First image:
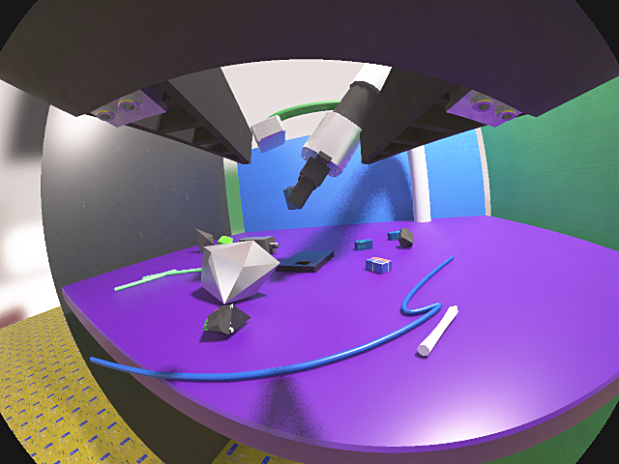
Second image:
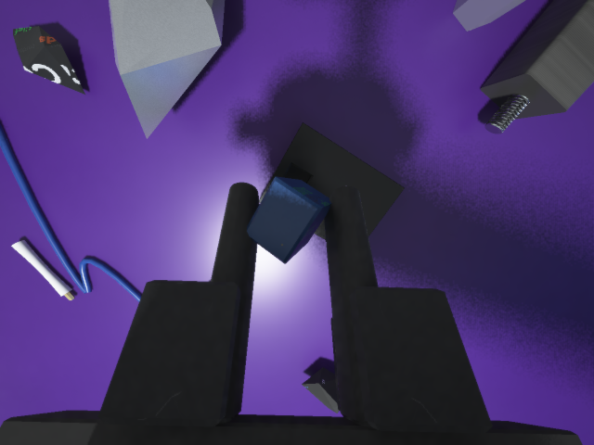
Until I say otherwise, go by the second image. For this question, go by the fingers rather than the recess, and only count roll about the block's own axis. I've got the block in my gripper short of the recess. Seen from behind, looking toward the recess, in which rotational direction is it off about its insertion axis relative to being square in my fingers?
Clockwise

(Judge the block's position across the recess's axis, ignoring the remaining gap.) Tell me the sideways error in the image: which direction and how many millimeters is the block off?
Right, 2 mm

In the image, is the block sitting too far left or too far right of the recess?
Right

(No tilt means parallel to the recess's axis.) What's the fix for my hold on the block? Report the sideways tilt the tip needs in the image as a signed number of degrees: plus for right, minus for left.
-17.7°

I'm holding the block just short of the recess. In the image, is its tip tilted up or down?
Down

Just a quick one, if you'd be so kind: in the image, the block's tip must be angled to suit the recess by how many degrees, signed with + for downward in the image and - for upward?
-8.3°

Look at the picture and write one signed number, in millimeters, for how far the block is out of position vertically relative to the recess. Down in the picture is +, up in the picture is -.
+1 mm

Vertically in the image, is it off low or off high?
Low
